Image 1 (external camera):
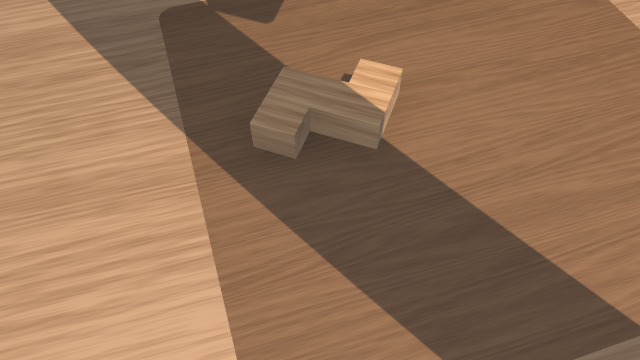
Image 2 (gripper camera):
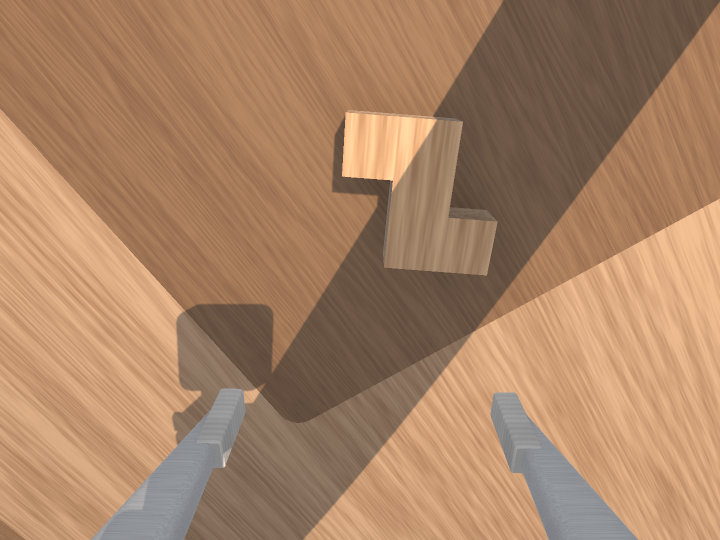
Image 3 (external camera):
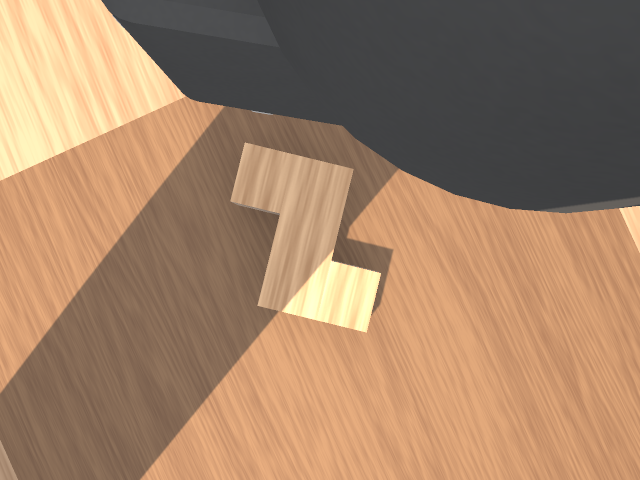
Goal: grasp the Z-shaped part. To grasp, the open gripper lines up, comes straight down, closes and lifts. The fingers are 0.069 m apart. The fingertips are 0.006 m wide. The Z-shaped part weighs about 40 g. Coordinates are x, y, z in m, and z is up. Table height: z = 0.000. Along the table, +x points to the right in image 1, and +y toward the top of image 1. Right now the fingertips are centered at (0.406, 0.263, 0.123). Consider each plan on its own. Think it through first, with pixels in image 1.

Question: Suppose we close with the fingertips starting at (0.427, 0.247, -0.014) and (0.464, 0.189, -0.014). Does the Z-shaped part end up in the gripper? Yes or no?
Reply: Open fingertips: (321, 115) and (382, 186)
Their height above the table: -0.014 m
Way in: a finger hits the Z-shaped part at (315, 77).
Answer: No

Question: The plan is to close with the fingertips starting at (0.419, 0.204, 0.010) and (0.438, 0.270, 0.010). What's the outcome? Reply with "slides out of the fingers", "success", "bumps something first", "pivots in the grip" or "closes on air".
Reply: Open fingertips: (308, 141) and (339, 64)
Their height above the table: 0.010 m
Way in: clear.
The fingers overlap it by 0.011 m from their tips.
Width at the pads: 0.027 m
Once gripped, the pads press on it about 5° from head-on.
Weight: about 40 g
Center of mass: (329, 107), 0.004 m horizontally from the middle of where it's gripped
The pads can hold that.
Answer: success

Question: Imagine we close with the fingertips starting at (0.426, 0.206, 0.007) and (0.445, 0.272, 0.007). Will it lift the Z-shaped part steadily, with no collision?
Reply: Open fingertips: (319, 142) and (348, 65)
Their height above the table: 0.007 m
Way in: clear.
The fingers overlap it by 0.014 m from their tips.
Width at the pads: 0.027 m
Once gripped, the pads press on it head-on.
Weight: about 40 g
Center of mass: (329, 107), 0.001 m horizontally from the middle of where it's gripped
The pads can hold that.
Answer: Yes.

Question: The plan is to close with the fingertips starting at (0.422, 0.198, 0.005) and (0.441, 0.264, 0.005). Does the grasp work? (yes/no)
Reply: Open fingertips: (313, 155) and (342, 76)
Their height above the table: 0.005 m
Way in: clear.
The fingers overlap it by 0.016 m from their tips.
Width at the pads: 0.027 m
Once gripped, the pads press on it about 5° from head-on.
Weight: about 40 g
Center of mass: (329, 107), 0.001 m horizontally from the middle of where it's gripped
The pads can hold that.
Answer: yes

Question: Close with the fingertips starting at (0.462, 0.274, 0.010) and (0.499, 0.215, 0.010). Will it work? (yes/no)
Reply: Open fingertips: (374, 59) and (442, 126)
Their height above the table: 0.010 m
Way in: clear.
The fingers overlap it by 0.011 m from their tips.
They only catch its edge, so the first finger pushes it aside.
Answer: no

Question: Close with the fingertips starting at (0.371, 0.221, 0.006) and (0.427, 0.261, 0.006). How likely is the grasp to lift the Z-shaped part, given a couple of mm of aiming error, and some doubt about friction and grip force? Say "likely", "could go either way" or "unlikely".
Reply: Open fingertips: (230, 124) and (322, 78)
Their height above the table: 0.006 m
Way in: clear.
The fingers overlap it by 0.015 m from their tips.
They only catch its edge, so the first finger pushes it aside.
Answer: unlikely
